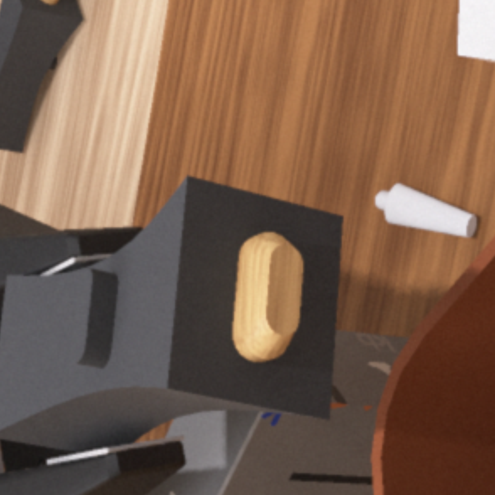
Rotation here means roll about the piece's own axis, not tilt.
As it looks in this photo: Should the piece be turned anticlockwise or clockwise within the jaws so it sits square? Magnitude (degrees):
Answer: 18° anticlockwise
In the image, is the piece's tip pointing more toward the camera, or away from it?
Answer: toward
